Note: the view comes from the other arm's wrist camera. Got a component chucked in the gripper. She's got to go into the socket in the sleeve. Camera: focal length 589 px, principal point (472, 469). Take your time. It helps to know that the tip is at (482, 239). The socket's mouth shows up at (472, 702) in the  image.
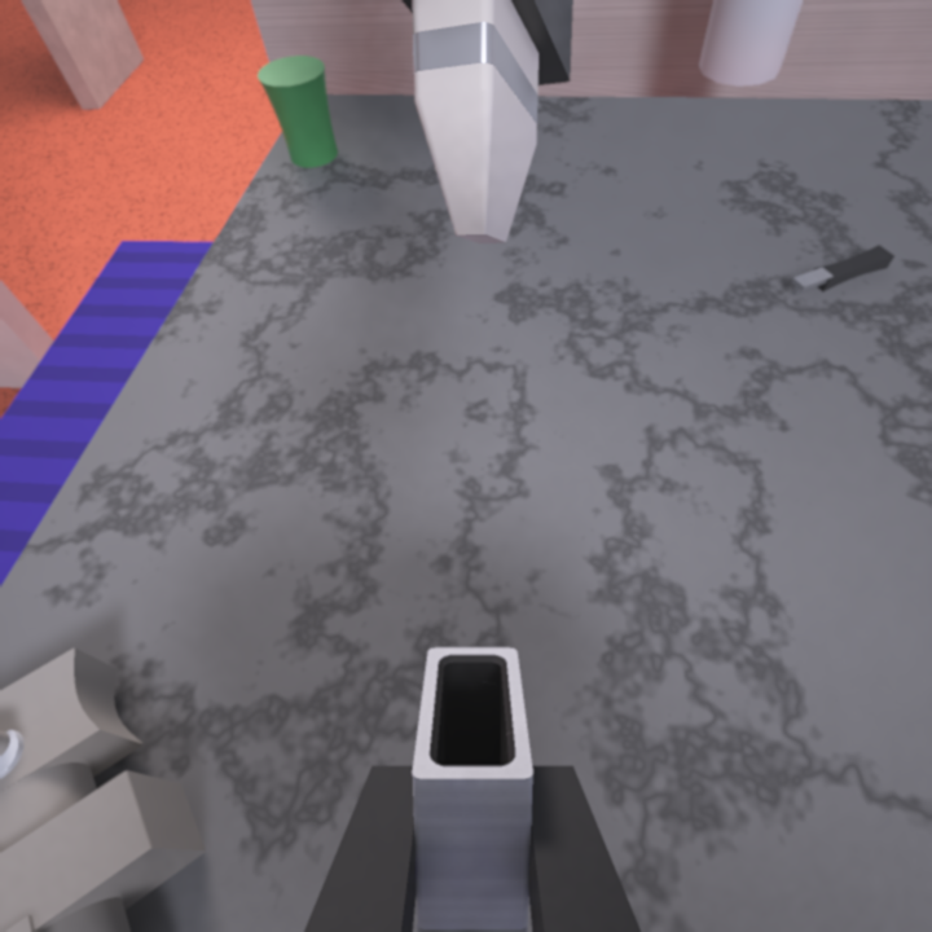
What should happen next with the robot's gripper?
Twist the component 18° anticlockwise, as seen from its back end. Move the component 1 mm to the left and 5 mm nearer to the camera. Then guide it straight in.

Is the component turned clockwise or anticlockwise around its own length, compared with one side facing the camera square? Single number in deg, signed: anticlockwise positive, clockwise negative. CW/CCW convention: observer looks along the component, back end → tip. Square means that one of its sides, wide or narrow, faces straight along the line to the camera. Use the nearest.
-17

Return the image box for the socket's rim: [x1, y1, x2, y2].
[435, 657, 509, 761]

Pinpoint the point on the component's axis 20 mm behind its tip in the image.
(482, 60)

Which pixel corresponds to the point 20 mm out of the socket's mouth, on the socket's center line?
(472, 579)

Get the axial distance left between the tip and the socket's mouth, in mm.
65 mm

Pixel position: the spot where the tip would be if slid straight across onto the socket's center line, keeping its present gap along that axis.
(472, 234)

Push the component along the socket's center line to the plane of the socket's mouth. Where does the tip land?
(480, 682)

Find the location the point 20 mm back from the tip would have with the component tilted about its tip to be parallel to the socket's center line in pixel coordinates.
(482, 60)
